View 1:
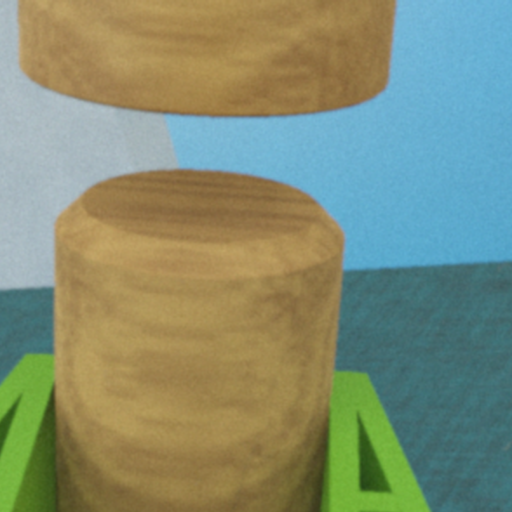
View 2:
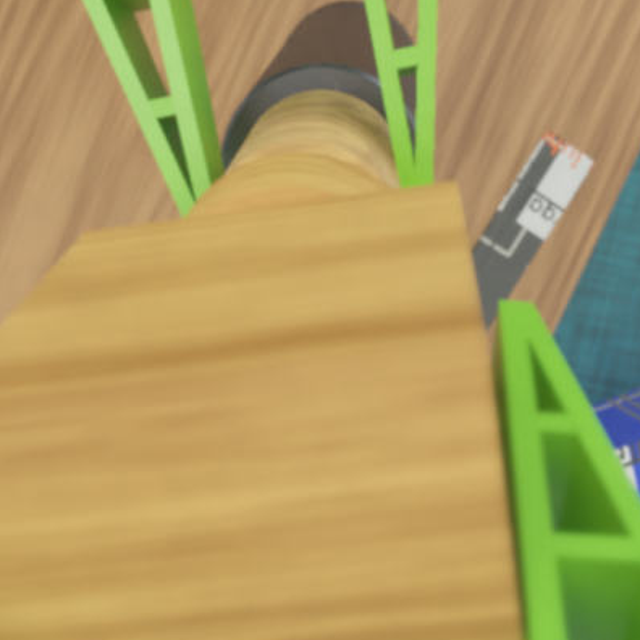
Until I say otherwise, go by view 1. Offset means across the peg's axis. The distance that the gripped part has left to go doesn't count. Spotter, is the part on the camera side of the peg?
No
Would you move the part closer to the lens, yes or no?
Yes
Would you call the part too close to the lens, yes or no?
No
